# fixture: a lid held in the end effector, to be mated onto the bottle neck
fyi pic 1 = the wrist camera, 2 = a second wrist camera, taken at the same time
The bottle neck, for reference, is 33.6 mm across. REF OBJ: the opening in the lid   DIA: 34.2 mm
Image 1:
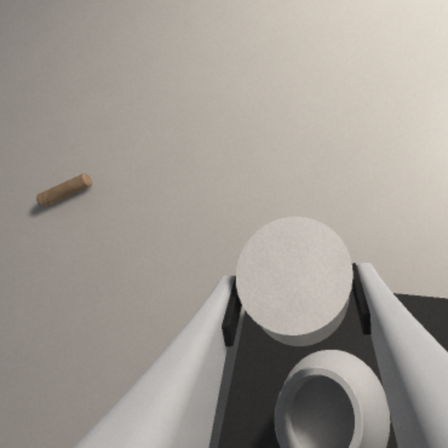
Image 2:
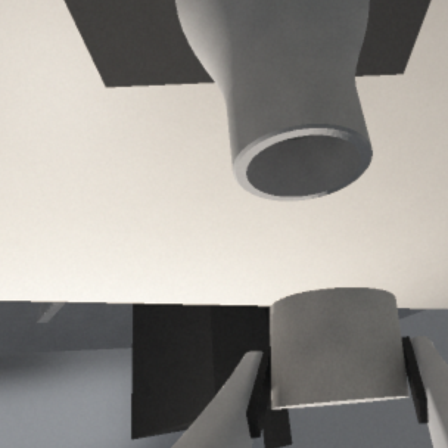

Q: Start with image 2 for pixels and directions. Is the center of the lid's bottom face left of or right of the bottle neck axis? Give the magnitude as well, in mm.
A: 1.2 mm right
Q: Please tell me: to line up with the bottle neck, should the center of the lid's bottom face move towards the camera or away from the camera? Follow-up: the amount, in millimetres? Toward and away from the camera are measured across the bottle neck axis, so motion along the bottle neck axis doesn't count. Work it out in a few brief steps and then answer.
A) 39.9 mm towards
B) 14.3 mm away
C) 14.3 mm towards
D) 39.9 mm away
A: Leading end at [333, 303], bottle neck at [304, 169]
Gap along the axis ≈ 23.8 mm
Pushed straight on, it lands at [320, 231]
Its miss has a component of 62.3 px away from the camera
Scale that way ≈ 1.56 px/mm
Offset = 62.3 / 1.56 = 39.9 mm
=> A
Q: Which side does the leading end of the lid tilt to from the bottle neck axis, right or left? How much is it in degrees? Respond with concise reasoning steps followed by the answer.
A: Leading end at [333, 303]
20 mm back along its center line: [338, 375]
If it were straight, that would be at [346, 373]
The difference has a component of 7.5 px left
At about 3.58 px/mm, that's 7.5 / 3.58 = 2.1 mm
Its rear end leans asin(2.1 / 20) = 6° that way, so its leading end points right
=> 6° right
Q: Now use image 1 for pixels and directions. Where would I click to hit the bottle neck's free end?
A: [317, 417]
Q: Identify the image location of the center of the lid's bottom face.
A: [299, 291]
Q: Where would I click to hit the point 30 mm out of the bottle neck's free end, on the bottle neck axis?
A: [304, 422]
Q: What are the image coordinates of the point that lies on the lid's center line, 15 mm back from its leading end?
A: [296, 280]
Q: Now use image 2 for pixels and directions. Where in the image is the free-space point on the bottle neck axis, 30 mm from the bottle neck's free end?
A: [326, 290]
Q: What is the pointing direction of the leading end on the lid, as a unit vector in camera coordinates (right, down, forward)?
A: [-0.08, -0.90, 0.43]
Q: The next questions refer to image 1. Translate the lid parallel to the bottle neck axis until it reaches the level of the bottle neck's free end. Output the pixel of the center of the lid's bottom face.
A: [309, 304]
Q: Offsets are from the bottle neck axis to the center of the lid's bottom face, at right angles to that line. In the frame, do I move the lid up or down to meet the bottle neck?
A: down
